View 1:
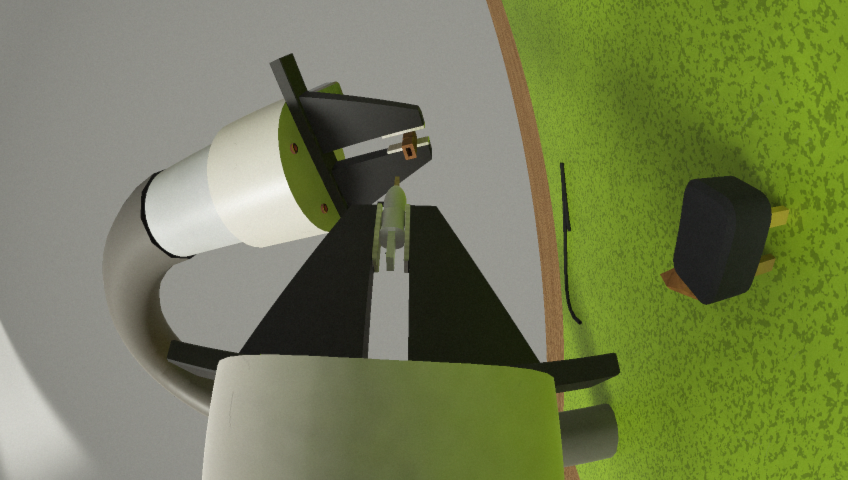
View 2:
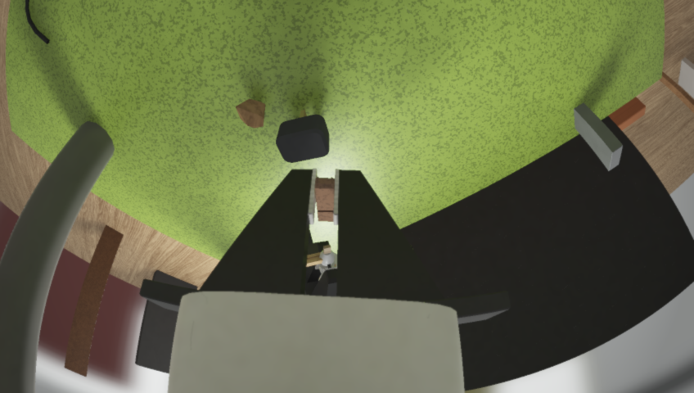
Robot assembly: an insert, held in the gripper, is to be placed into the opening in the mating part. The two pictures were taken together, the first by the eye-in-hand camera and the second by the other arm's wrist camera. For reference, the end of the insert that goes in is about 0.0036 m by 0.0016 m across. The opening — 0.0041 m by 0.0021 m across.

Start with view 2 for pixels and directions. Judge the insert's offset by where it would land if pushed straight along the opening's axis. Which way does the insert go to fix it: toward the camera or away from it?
Away from the camera, 4 mm.

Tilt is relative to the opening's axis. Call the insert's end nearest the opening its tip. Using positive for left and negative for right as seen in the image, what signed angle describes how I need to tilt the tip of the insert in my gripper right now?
2°

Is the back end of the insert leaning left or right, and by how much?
Left, 2°

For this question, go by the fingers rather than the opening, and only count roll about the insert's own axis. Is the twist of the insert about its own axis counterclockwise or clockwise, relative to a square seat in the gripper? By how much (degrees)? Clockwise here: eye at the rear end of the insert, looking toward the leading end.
Hard to tell from this view: somewhere between 5° clockwise and 23° counterclockwise. A closer look or another angle would help.

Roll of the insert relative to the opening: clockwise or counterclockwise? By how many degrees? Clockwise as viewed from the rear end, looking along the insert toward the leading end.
Unclear from this view: probably between 31° clockwise and 3° clockwise. A closer look or another angle would help.
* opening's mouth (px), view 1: (409, 151)
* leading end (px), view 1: (397, 180)
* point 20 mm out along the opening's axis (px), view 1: (407, 174)
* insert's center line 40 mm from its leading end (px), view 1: (390, 259)
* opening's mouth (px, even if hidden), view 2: (326, 216)
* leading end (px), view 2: (327, 246)
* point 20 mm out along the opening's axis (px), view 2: (327, 237)
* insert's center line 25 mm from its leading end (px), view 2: (326, 264)
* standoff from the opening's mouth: 22 mm
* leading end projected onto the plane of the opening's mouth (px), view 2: (325, 224)
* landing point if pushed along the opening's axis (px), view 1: (400, 154)
